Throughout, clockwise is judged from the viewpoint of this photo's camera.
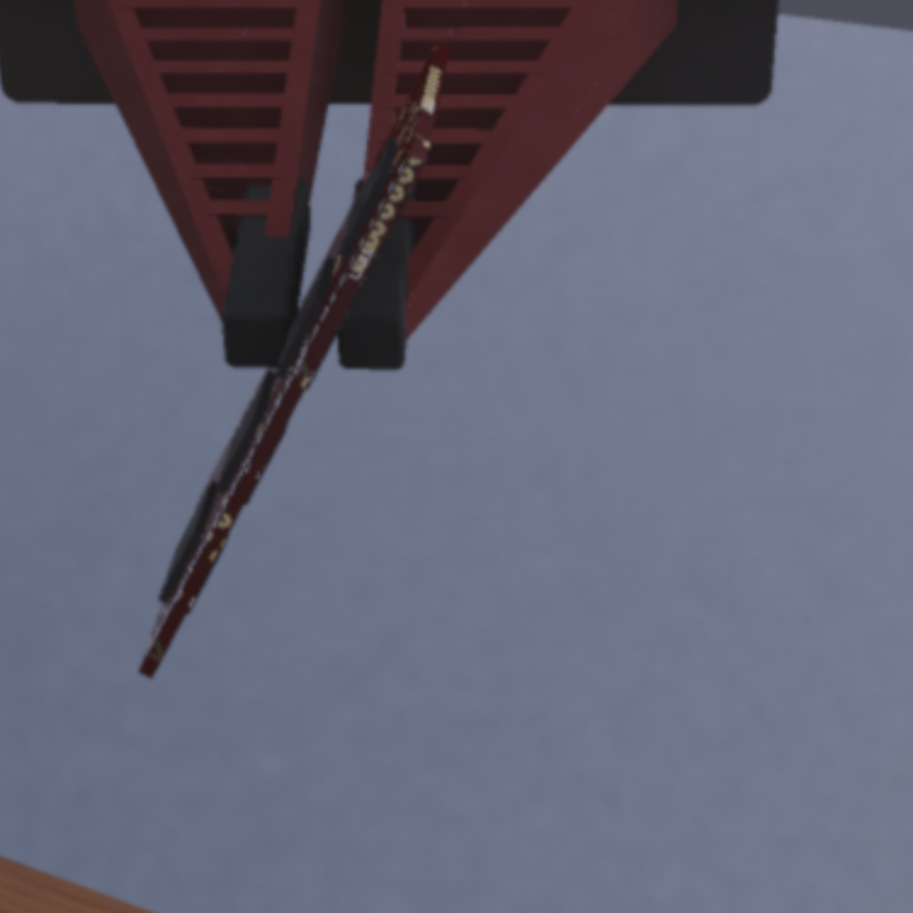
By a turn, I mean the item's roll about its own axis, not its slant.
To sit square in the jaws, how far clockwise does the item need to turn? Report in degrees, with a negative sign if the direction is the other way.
-27.2
